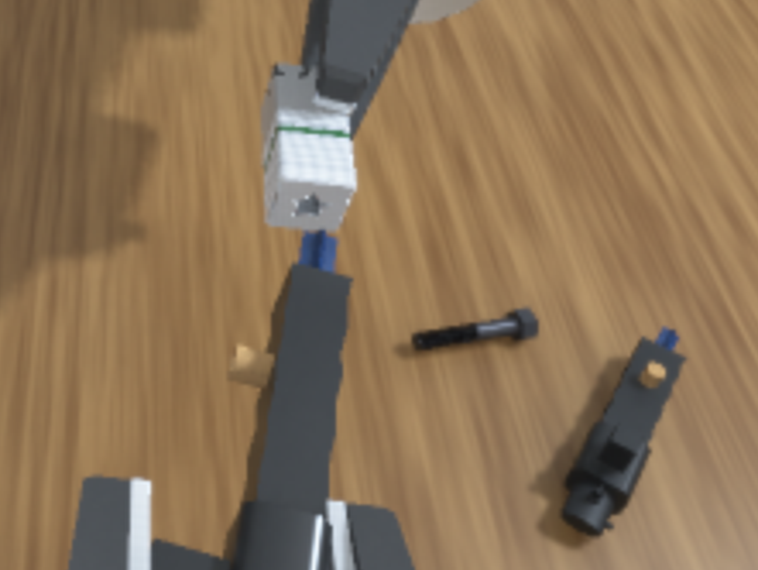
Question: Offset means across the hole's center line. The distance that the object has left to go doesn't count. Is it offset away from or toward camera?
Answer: Toward
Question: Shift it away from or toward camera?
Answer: Away
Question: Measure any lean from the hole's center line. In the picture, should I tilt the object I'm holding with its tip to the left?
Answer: Yes
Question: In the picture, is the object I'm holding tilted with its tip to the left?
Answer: No
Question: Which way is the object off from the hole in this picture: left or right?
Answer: right
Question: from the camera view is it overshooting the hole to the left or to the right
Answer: to the right
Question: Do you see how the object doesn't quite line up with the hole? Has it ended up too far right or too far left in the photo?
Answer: It's ended up too far right.
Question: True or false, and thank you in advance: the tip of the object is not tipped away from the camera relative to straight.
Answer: False
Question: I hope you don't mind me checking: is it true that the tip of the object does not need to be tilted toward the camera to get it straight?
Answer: No
